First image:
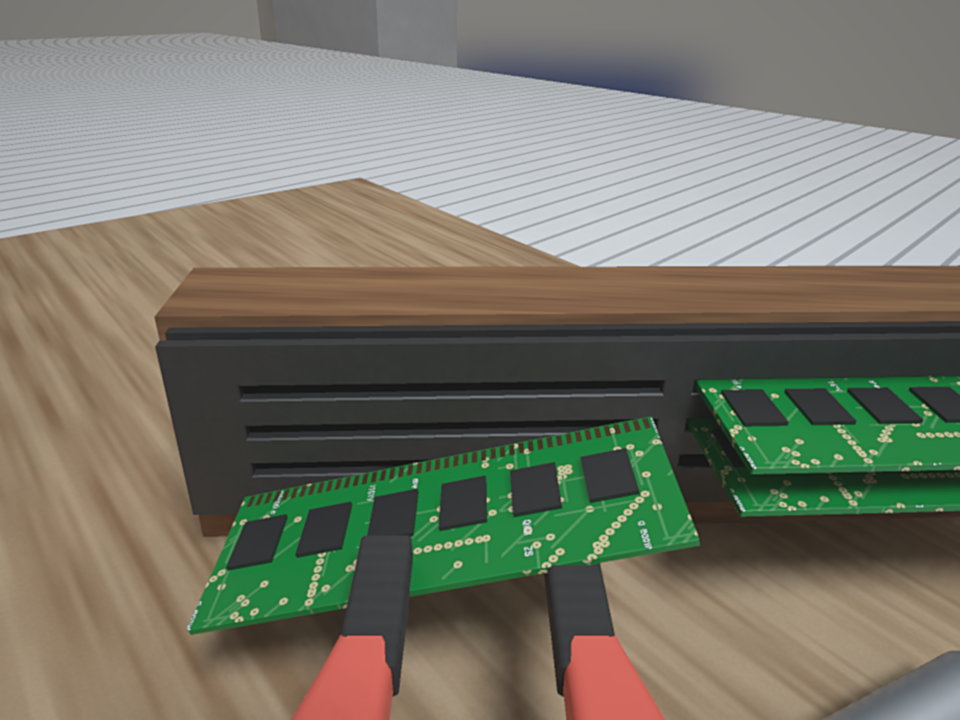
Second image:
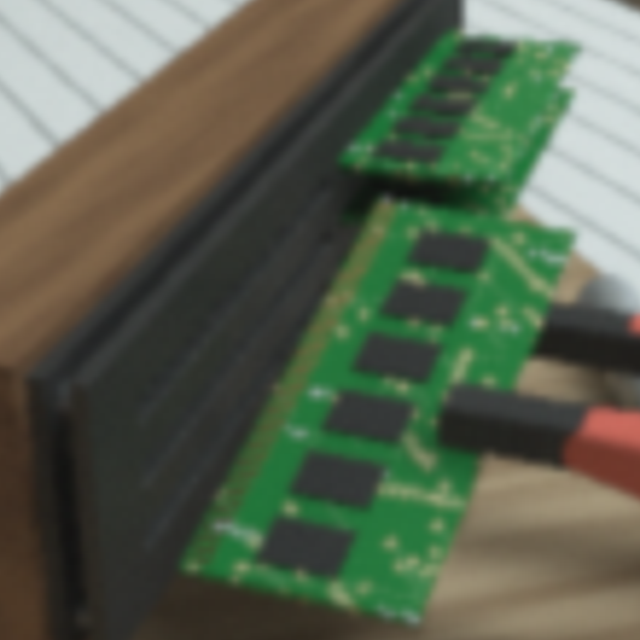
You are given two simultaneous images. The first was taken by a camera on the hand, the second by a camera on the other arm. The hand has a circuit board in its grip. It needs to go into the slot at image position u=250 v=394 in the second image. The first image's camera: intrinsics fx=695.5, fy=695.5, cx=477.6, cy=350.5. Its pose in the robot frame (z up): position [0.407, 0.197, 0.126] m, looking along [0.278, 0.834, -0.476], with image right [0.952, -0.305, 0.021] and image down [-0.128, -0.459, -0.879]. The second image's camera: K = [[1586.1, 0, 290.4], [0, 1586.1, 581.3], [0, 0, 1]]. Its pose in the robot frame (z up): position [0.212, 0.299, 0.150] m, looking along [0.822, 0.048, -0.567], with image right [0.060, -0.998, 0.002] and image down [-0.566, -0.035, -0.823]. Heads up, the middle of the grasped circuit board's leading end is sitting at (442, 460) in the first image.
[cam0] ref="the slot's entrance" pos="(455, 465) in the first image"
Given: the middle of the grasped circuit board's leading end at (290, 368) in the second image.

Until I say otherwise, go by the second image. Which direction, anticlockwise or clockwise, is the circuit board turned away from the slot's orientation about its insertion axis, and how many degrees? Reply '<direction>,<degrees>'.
anticlockwise,15
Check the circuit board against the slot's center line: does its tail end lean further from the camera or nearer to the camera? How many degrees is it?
3° nearer
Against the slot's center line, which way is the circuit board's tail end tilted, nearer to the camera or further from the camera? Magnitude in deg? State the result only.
3° nearer
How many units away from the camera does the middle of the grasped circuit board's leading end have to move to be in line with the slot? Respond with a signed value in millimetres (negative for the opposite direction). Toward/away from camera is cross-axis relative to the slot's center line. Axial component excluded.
+6.3
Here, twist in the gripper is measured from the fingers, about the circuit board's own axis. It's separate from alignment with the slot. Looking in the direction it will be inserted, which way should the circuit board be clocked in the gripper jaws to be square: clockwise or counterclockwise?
Clockwise
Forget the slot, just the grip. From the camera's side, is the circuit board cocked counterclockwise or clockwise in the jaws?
counterclockwise
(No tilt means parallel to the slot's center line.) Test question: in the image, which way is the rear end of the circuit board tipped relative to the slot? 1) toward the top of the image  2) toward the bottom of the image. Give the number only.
2
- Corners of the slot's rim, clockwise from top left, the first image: (253, 464), (649, 456), (647, 467), (255, 476)
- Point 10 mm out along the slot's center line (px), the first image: (456, 494)
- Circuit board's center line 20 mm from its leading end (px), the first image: (437, 525)
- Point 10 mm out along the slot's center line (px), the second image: (308, 403)
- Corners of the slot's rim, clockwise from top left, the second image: (328, 278), (328, 295), (148, 546), (147, 526)
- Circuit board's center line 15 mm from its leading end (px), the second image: (379, 384)
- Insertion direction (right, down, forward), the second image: [-0.95, -0.17, 0.25]
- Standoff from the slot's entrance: 7.8 mm
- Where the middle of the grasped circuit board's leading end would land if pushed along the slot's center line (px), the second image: (243, 361)
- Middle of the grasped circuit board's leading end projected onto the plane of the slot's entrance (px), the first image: (441, 439)
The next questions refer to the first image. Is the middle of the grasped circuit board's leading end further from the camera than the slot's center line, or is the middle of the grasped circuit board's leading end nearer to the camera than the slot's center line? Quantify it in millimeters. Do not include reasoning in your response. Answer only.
7.6 mm nearer
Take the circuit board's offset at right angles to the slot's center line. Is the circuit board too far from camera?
No
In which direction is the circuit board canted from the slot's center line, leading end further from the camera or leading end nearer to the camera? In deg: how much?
0°
